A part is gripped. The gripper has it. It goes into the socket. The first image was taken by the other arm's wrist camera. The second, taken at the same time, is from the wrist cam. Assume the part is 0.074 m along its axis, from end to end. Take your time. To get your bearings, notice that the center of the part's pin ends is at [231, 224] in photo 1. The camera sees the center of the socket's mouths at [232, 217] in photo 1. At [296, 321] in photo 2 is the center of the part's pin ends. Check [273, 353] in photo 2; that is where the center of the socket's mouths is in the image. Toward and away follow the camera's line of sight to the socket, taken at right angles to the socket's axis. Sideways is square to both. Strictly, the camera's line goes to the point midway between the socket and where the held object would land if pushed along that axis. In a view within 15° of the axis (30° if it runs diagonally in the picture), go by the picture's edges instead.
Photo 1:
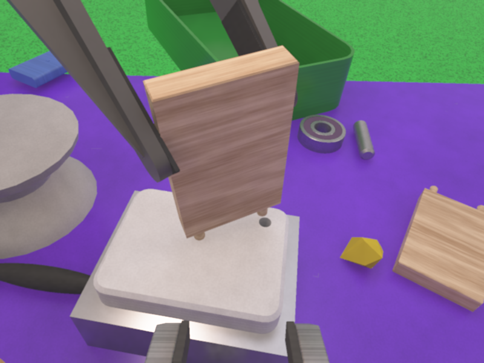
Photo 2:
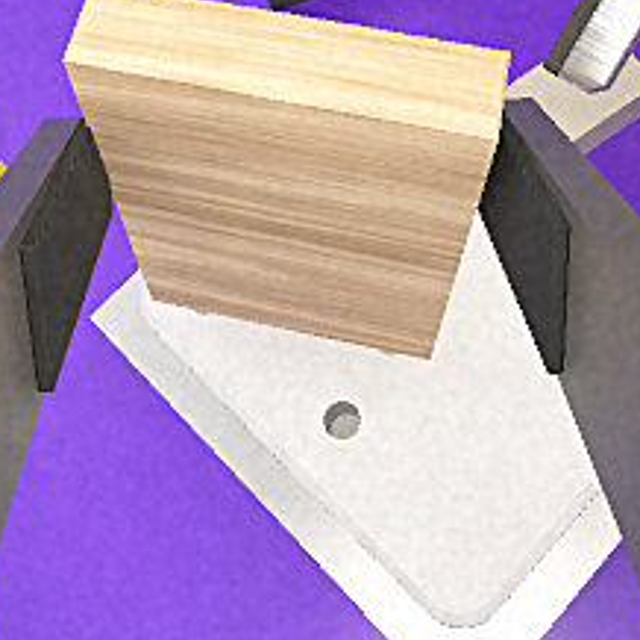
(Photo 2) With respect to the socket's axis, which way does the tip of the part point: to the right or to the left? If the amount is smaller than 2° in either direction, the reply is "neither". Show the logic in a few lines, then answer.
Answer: Tip at [296, 321]
50 mm back along its center line: [290, 172]
If it were straight, that would be at [233, 193]
The difference has a component of 60.1 px to the right
At about 9.07 px/mm, that's 60.1 / 9.07 = 6.6 mm
Its top leans asin(6.6 / 50) = 8° that way, so its tip points to the left
So: left
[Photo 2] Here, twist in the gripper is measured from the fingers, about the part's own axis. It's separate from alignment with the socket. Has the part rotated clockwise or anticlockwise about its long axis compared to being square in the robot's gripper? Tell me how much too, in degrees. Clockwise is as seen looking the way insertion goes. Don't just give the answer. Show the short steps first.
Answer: Across its tip, its midline runs from [191, 298] to [405, 344]
Square in the fingers, that would run from [187, 325] to [406, 317]
So it's rolled about 15° clockwise
So: 15° clockwise
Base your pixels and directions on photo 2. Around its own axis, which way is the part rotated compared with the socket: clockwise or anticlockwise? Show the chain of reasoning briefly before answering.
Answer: Across its tip, its midline runs from [191, 298] to [405, 344]
Matched to the socket, that would run from [221, 248] to [377, 399]
So it's rolled about 33° anticlockwise
So: anticlockwise
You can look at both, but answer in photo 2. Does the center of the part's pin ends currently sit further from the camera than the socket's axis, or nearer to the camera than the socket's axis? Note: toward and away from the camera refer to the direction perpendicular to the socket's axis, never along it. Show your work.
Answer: Photo 2: tip at [296, 321], socket at [273, 353]
Photo 1: tip at [231, 224], socket at [232, 217]
Let g be the gap along the axis, d the offset away from photo 2's camera, and s the offset to the right in photo 2
s ≈ 5.3 mm
In photo 2 it looks 2.1 mm out along the axis: 0.29 g + 0.95 d - 0.05 s = 2.1
In photo 1 it looks -3.0 mm out along the axis: 0.64 g - 0.3 d - 0.71 s = -3.0
Solving: g = 2.1 mm, d = 1.9 mm
So: further
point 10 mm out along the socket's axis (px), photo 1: [234, 201]
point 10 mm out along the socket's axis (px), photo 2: [262, 335]
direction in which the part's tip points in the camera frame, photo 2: [0.04, 0.50, 0.87]
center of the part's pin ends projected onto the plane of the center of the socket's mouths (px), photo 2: [298, 324]
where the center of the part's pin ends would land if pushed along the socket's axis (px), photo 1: [231, 227]
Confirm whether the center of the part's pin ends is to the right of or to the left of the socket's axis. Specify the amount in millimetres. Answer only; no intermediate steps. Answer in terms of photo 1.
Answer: 0.3 mm left
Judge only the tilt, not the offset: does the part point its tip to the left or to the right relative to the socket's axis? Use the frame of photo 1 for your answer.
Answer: right
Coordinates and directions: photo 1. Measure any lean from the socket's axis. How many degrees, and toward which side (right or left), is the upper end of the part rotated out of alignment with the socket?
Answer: 4° to the left
